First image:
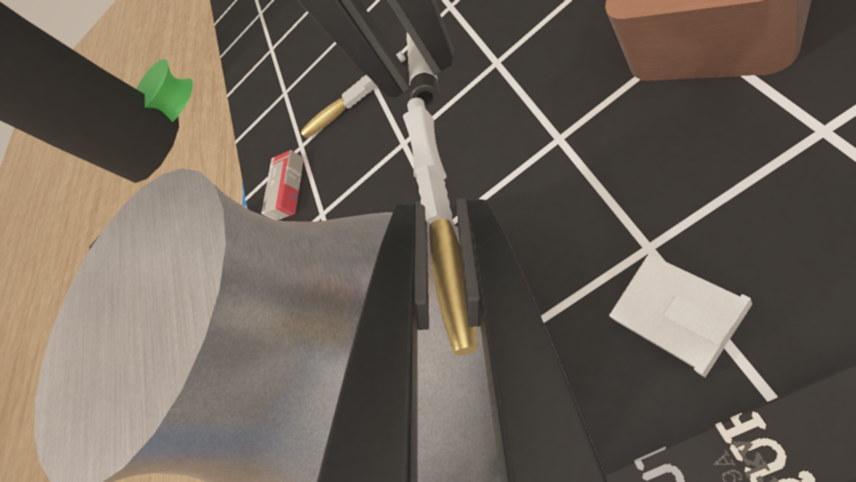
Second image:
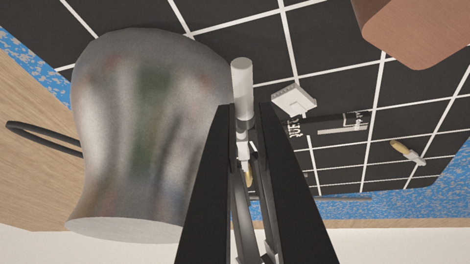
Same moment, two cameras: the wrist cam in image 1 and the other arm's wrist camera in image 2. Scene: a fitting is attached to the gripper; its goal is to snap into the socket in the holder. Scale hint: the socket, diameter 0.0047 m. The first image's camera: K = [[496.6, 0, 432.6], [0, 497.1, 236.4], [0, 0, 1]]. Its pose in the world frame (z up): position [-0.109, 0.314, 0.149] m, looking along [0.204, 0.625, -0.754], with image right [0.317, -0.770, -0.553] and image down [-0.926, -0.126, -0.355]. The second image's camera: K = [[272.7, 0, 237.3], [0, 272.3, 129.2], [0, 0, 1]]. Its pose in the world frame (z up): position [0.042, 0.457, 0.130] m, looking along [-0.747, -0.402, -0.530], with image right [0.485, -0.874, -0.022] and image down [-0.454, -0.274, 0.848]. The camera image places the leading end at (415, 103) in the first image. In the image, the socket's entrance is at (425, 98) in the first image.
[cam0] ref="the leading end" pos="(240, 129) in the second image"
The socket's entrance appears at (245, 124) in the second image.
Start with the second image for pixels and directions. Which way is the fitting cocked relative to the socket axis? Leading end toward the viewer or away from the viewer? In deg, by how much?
toward, 9.4 degrees

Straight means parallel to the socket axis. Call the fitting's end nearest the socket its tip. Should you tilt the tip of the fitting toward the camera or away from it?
away
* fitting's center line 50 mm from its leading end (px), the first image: (448, 266)
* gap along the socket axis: 2.2 mm
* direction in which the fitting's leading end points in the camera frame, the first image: [-0.16, -0.84, 0.51]

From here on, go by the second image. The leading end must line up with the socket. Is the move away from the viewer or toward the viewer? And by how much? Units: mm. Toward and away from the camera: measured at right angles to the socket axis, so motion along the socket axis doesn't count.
away, 1.2 mm

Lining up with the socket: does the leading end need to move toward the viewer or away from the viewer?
away
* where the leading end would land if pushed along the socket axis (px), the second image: (240, 126)
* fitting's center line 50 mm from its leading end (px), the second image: (246, 172)
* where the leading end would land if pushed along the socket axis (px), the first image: (415, 98)
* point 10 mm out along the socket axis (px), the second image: (246, 138)

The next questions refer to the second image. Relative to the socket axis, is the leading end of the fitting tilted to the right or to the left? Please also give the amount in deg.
left, 1.0 degrees

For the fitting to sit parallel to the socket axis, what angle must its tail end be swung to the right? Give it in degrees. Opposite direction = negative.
-1.0
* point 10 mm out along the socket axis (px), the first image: (427, 121)
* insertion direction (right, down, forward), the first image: [-0.06, -0.78, 0.63]
